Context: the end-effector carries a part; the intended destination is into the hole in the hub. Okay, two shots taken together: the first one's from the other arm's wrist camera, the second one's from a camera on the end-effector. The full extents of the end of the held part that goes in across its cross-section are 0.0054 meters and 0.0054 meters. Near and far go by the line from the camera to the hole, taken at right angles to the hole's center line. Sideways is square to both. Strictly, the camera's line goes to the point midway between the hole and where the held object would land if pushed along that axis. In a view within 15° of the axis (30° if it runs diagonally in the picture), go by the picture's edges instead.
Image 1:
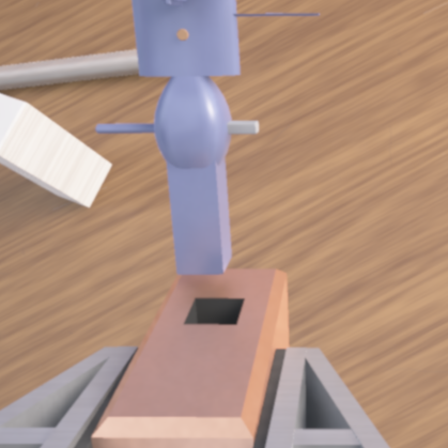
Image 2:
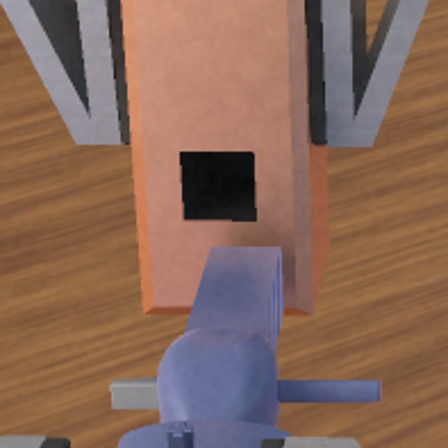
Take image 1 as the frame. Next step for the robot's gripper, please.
Tilt the part's tail end 6.3° to the near side, pivoting on its tip. Move the part 0.7 mm right and 7.1 mm to the near side. Then slide it straight in.
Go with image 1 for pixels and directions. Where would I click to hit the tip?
x=205, y=266
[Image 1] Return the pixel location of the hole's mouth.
x=215, y=310
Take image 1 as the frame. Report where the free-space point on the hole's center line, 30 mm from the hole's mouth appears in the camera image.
x=193, y=36
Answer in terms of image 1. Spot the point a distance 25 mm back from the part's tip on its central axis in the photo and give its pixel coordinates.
x=188, y=53
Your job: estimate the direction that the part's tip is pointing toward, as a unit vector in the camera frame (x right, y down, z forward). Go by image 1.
[0.01, 0.96, 0.28]
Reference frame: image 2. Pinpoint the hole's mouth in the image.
x=218, y=186
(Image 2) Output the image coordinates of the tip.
x=248, y=275
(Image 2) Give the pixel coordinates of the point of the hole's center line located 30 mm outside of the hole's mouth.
x=133, y=347
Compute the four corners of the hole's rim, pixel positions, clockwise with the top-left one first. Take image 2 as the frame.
x=179, y=151, x=254, y=151, x=256, y=221, x=183, y=220
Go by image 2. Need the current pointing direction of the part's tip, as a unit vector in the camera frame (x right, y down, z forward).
[-0.04, -0.42, 0.91]
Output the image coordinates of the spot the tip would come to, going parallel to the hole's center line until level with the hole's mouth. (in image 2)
x=252, y=266
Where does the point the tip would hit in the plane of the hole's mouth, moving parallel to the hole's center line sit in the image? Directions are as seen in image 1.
x=206, y=282
